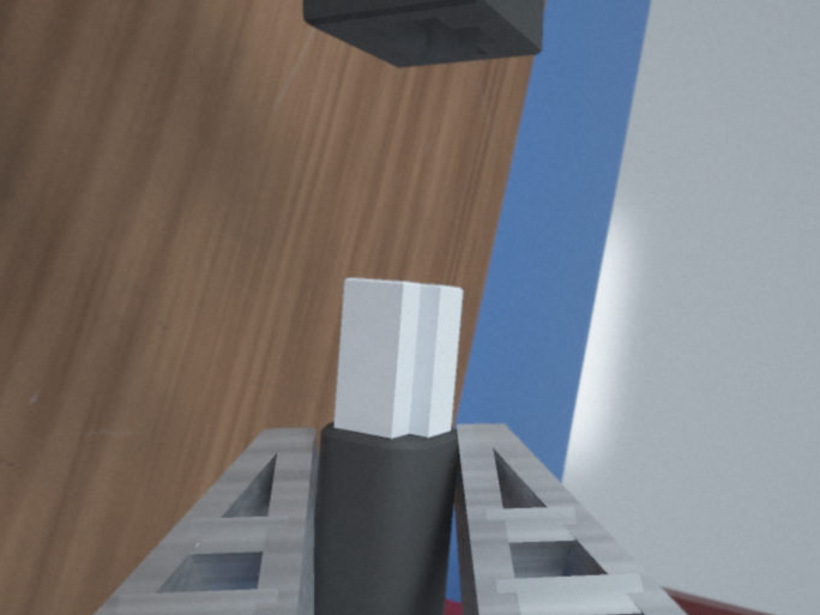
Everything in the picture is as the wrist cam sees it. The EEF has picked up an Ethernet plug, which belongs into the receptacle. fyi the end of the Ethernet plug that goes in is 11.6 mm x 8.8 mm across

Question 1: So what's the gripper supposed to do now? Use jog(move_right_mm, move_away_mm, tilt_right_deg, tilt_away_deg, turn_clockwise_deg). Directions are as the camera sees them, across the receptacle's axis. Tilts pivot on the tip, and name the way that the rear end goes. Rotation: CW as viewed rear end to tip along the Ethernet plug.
jog(2.3, -3.2, 4, 6, 2)
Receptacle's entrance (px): (430,41)
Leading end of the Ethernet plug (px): (404,283)
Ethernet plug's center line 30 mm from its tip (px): (381,566)
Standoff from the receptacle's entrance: 22.5 mm
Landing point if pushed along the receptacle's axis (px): (406,49)
